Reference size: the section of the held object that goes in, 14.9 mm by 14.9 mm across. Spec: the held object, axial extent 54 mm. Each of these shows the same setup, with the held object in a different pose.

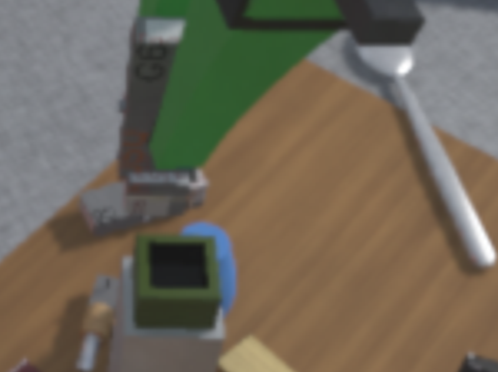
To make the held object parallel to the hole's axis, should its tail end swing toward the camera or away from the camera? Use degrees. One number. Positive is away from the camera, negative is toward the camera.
0.0

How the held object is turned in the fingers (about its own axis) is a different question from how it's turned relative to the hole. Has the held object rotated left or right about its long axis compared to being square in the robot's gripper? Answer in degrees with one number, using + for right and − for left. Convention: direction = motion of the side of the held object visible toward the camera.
-12.8

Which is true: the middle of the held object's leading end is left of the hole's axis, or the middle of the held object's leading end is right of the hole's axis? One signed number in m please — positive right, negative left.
-0.009

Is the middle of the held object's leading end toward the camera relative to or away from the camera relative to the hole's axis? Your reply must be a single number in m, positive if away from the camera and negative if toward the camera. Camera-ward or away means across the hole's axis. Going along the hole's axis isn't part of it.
0.012

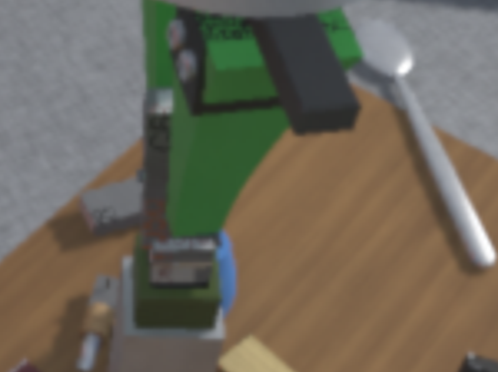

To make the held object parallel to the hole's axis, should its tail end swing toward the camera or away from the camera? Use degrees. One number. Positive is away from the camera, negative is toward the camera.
-2.1

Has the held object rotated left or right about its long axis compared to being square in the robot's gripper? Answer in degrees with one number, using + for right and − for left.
-10.0

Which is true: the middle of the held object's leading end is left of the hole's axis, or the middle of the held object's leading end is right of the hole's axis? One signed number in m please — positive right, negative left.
0.000

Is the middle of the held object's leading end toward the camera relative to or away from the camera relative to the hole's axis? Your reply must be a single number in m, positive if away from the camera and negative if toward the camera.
0.000
